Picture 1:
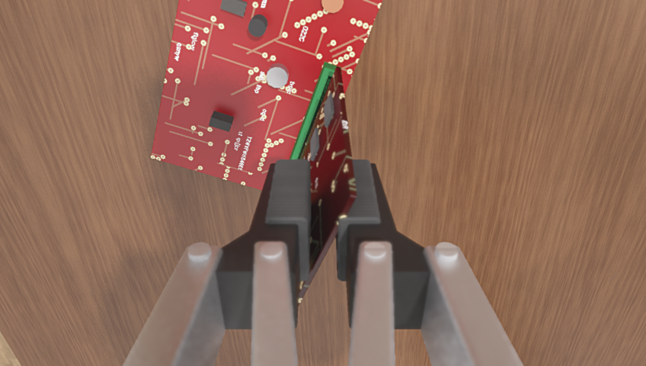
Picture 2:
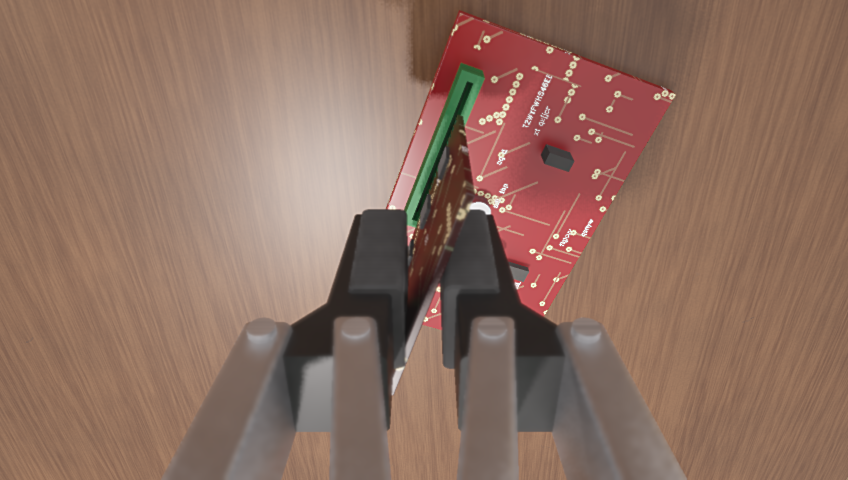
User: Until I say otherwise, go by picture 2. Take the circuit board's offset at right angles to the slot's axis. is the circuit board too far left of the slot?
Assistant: yes

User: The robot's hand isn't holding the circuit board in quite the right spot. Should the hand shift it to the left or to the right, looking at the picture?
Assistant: It should shift it to the right.

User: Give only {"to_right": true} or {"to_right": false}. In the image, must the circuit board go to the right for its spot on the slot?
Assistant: {"to_right": true}

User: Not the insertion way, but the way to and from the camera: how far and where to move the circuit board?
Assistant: 7.2 mm closer to the camera

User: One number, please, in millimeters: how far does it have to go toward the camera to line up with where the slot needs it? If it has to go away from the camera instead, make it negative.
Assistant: +7.2 mm

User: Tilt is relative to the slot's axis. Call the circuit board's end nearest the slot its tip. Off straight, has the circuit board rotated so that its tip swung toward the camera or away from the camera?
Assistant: Away from the camera

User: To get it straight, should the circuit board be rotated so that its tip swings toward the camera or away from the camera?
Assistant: Toward the camera

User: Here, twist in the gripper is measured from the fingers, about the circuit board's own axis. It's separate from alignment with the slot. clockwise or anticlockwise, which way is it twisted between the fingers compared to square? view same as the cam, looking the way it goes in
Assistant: clockwise

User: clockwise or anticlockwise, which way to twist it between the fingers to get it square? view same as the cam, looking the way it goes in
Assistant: anticlockwise
